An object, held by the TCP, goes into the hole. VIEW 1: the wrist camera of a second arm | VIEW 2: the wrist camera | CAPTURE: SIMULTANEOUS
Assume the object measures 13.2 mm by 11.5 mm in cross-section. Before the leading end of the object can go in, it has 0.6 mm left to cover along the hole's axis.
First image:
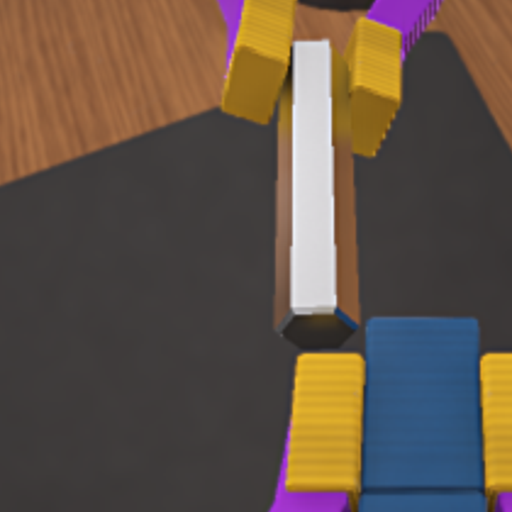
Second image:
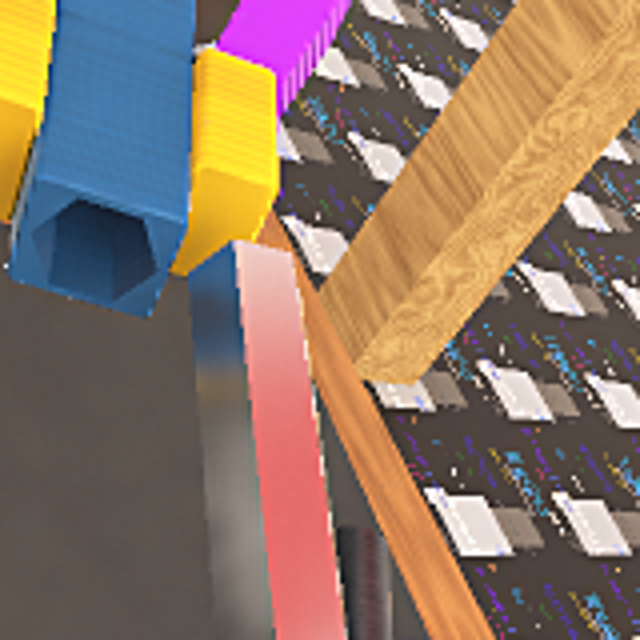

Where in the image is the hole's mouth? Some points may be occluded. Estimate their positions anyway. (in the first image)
[422, 344]
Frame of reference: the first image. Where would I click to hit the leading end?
[317, 332]
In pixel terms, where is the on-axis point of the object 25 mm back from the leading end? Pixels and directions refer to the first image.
[315, 209]
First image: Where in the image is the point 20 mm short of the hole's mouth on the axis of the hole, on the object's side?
[422, 246]
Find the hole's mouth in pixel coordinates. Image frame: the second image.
[95, 252]
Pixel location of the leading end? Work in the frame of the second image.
[244, 281]
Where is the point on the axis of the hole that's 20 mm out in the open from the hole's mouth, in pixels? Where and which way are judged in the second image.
[83, 389]
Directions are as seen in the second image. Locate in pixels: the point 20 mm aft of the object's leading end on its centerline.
[259, 417]
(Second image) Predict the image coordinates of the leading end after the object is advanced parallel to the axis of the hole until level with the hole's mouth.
[244, 278]
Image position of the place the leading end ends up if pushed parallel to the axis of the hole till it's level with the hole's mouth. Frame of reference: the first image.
[316, 335]
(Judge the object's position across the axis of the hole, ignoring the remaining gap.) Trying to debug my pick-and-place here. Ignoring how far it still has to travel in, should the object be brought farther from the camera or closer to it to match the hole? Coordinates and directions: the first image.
Farther
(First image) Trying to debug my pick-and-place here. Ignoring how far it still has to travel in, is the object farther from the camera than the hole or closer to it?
Closer
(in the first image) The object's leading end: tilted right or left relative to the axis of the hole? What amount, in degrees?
4° right
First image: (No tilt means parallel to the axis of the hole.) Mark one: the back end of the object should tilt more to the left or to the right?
right
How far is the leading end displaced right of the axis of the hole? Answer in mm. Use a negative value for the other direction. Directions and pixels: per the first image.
-16.4
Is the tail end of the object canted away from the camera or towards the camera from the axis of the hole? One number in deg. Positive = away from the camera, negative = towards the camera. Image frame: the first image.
-1
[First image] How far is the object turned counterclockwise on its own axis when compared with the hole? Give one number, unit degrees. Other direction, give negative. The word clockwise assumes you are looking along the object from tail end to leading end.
+1
